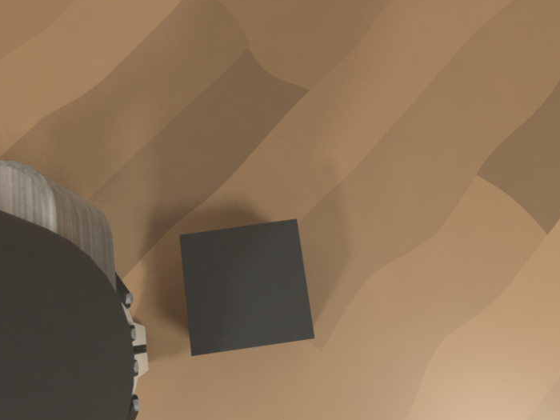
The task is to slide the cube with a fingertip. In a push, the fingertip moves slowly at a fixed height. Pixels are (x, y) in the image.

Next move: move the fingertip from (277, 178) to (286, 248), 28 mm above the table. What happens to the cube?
It slides, and turns clockwise by about 35° (seen from above).
